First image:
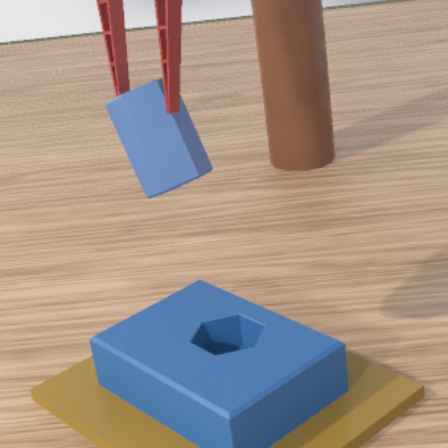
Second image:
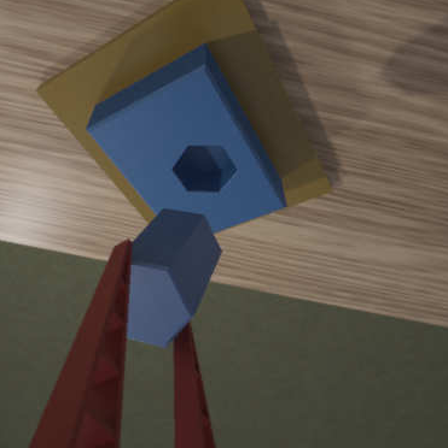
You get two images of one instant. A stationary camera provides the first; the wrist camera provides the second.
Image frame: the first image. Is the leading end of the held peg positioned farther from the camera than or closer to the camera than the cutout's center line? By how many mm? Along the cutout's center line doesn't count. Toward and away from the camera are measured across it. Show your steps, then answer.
The first image: leading end at (180, 184), cutout at (227, 333)
The second image: leading end at (182, 243), cutout at (204, 170)
Let g be the gap along the axis, d the offset away from the first image's camera, and s the offset to the right in the first image
s ≈ -13.1 mm
In the first image it looks 77.3 mm out along the axis: 0.85 g + 0.52 d + 0.01 s = 77.3
In the second image it looks 32.9 mm out along the axis: 0.6 g - 0.79 d + 0.13 s = 32.9
Solving: g = 80.5 mm, d = 17.3 mm
Answer: farther, 17.3 mm
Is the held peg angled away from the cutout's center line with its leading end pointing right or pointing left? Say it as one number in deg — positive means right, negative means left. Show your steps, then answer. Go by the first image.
Leading end at (180, 184)
50 mm back along its center line: (139, 93)
If it were straight, that would be at (166, 89)
The difference has a component of 28.0 px left
At about 2.04 px/mm, that's 28.0 / 2.04 = 13.7 mm
Its rear end leans asin(13.7 / 50) = 16° that way, so its leading end points right
Answer: +16
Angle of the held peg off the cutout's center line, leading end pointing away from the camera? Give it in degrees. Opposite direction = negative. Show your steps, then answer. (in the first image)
If it were straight, the held peg would be seen about 68° from end-on
It's seen about 88° from end-on
Its rear end leans 88 - 68 = 20° farther from the camera, so its leading end points closer to the camera
Answer: -20
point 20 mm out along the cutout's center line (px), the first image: (223, 300)
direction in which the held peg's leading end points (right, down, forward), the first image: [0.40, 0.91, 0.11]
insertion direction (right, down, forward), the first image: [0.11, 0.90, 0.43]
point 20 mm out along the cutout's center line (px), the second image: (204, 190)
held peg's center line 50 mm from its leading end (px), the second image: (143, 301)
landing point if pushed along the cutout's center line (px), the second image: (187, 144)
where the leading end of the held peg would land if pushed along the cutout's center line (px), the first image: (201, 320)
